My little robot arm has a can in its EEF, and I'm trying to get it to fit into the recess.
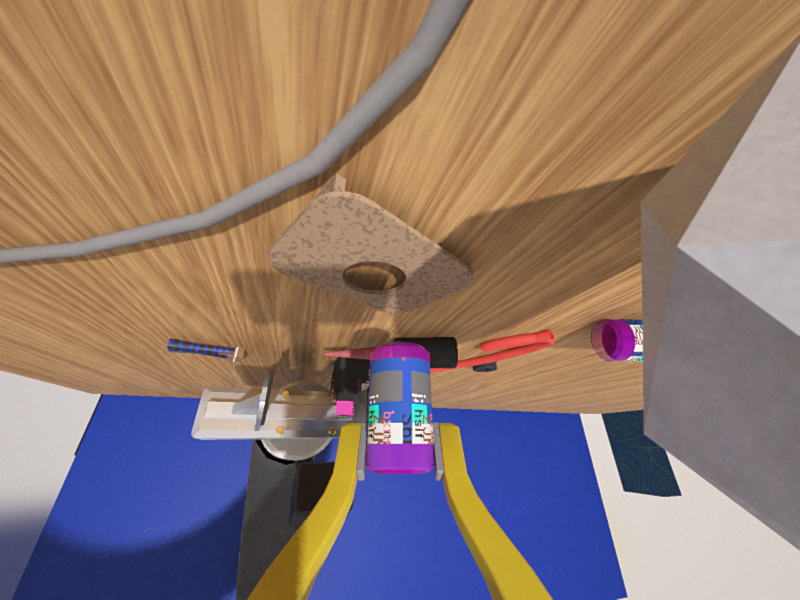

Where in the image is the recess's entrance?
[374, 279]
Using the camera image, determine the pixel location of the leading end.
[399, 349]
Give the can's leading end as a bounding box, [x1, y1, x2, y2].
[375, 342, 424, 356]
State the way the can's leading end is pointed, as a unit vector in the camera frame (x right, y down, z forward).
[0.00, -0.89, 0.45]
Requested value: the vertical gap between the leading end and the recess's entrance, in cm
2.30
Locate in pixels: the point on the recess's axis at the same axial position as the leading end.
[372, 335]
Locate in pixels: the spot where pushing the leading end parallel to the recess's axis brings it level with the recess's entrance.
[399, 299]
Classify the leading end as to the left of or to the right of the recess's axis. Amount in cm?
1.07 cm right
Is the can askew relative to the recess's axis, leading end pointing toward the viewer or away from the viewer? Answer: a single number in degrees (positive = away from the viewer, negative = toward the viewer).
0
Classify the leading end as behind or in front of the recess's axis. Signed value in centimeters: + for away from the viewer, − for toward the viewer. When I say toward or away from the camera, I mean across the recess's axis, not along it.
1.70
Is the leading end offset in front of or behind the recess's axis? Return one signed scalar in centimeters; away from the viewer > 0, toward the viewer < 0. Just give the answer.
1.70
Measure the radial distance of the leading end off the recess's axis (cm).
2.01
